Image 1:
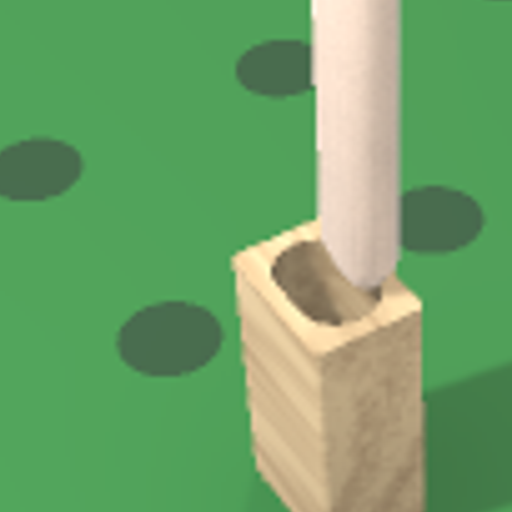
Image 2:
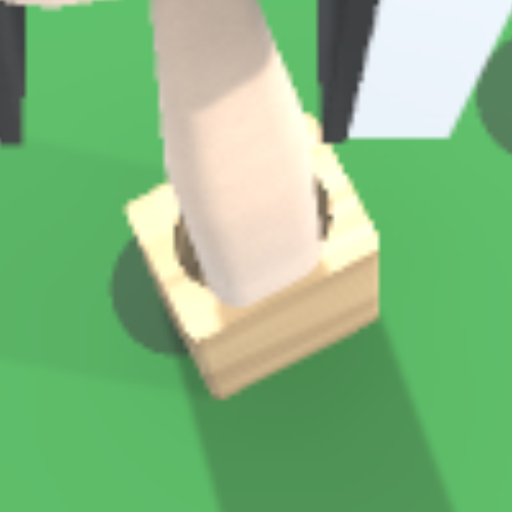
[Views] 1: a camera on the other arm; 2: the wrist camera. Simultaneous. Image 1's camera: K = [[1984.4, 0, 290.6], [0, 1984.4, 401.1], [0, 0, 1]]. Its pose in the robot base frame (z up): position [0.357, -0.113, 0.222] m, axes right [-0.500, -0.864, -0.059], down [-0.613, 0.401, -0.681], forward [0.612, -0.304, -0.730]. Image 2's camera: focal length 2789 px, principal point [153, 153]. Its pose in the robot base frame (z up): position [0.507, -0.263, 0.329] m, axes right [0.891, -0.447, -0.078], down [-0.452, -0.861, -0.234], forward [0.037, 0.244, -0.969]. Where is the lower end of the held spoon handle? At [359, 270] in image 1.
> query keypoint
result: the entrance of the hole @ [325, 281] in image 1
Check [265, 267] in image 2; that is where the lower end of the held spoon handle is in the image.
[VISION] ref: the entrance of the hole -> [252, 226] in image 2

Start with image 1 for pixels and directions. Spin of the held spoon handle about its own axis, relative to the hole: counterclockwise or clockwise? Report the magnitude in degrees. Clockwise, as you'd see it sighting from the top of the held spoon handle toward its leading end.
Counterclockwise, 1 degree
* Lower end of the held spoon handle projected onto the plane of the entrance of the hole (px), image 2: [265, 268]
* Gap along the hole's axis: 0.2 mm
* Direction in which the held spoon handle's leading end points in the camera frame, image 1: [0.04, 0.68, 0.73]
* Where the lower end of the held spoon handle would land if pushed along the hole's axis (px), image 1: [359, 271]

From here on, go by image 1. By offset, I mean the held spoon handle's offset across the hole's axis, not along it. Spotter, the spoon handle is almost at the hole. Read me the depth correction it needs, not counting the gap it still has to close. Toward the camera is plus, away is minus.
+1.5 mm

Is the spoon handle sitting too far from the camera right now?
Yes
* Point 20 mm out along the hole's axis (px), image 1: [318, 165]
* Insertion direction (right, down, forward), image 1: [0.06, 0.68, 0.73]

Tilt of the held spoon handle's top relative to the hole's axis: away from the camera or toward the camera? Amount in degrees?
0 degrees

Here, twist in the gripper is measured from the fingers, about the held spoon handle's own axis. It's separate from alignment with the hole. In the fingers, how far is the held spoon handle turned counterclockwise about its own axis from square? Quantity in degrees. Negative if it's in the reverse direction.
27
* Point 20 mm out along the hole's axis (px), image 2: [243, 183]
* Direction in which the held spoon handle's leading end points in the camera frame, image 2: [0.08, 0.21, 0.97]

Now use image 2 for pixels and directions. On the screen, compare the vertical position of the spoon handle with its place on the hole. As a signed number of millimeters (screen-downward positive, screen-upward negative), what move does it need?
-4.5 mm
